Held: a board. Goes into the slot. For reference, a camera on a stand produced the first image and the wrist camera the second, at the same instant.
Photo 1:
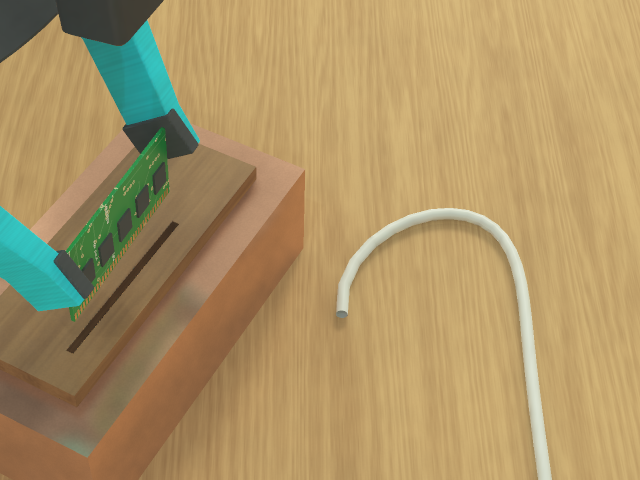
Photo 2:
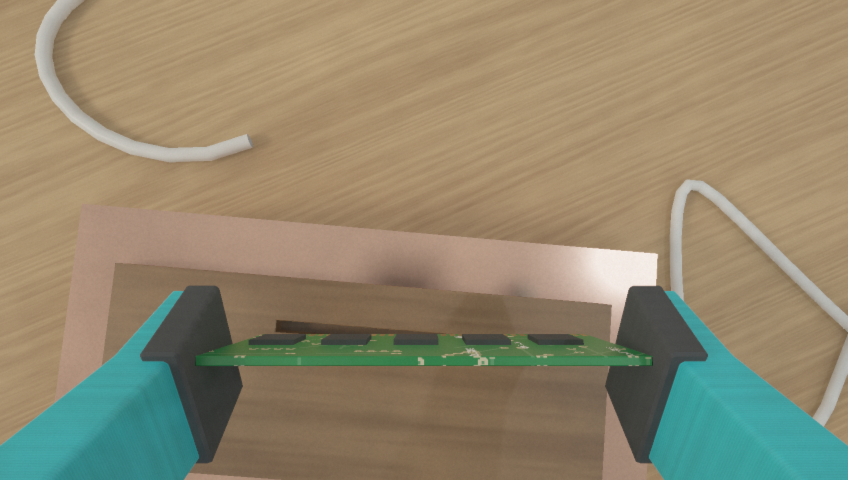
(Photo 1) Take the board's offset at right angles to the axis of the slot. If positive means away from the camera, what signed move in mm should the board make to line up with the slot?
+3 mm
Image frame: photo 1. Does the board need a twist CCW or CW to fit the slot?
It needs a 5° twist CW.
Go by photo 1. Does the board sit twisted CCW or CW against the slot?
It sits twisted 5° CCW.
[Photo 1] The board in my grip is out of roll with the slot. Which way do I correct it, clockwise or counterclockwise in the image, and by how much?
Clockwise, by 5°.
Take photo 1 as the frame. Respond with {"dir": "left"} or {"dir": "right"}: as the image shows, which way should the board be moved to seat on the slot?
{"dir": "left"}
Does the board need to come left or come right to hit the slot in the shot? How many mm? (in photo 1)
Left, 1 mm
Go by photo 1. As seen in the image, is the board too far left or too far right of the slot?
Too far right
